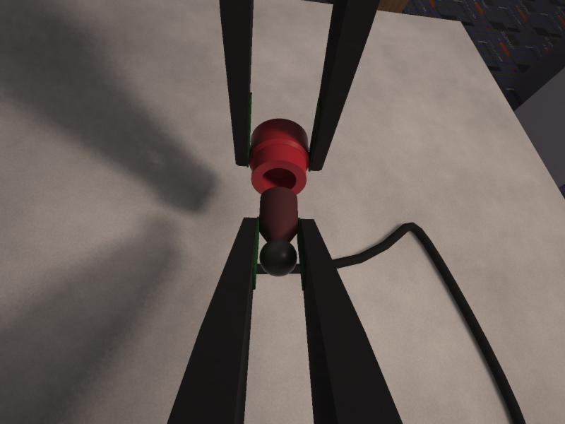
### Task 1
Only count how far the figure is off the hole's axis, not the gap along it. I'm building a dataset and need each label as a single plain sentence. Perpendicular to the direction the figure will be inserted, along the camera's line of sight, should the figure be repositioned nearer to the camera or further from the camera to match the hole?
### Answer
It should be repositioned further from the camera.
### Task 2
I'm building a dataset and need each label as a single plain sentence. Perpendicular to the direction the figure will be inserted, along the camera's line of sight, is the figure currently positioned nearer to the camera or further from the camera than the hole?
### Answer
It is positioned nearer to the camera.
